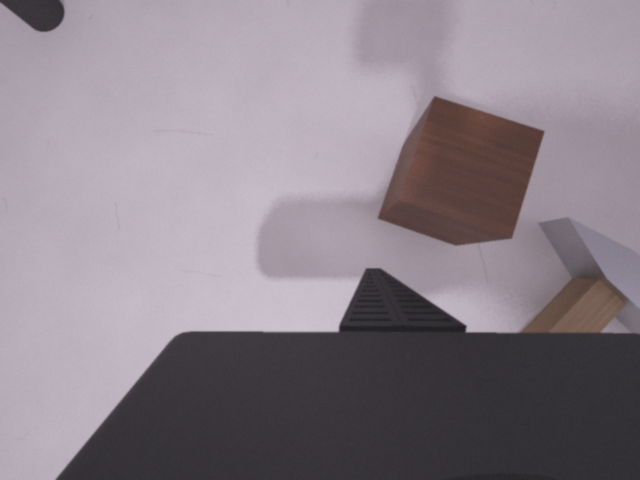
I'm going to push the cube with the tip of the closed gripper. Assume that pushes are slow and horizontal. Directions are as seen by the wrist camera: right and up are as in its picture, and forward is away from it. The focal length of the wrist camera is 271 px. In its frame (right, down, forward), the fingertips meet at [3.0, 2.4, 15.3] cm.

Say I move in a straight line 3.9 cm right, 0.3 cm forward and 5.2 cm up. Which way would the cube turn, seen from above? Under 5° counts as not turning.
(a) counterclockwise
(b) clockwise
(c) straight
c

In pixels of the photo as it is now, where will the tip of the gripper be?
[439, 191]
